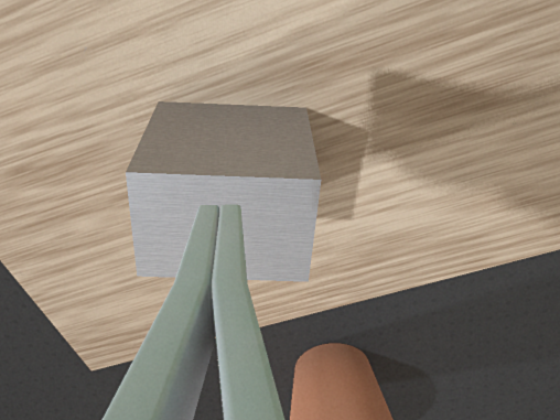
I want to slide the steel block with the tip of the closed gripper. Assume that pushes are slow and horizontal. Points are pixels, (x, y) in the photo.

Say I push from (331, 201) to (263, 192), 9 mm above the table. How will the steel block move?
It slides, and turns clockwise by about 20° (seen from above).
